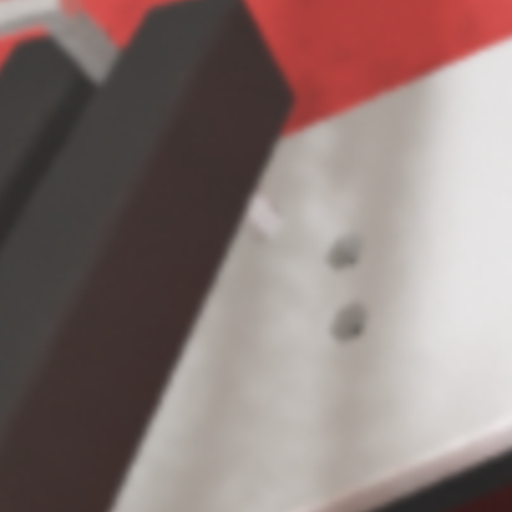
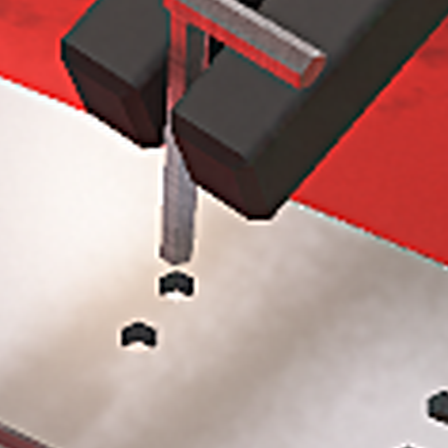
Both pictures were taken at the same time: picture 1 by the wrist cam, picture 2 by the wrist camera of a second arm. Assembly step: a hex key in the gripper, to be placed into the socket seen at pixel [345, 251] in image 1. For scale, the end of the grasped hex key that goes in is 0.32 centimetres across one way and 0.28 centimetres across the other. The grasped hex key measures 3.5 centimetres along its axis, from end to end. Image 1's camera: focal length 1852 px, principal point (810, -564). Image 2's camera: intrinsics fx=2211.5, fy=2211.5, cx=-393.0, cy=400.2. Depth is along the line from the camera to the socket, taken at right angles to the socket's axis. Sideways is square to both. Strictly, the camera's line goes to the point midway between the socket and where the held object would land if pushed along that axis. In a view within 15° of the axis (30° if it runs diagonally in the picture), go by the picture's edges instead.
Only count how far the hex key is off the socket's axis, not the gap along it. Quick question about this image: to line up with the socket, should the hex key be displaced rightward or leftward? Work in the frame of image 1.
It should be displaced rightward.

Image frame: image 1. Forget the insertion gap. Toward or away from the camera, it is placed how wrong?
Too much toward the camera

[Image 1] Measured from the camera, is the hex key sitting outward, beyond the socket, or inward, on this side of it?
Inward
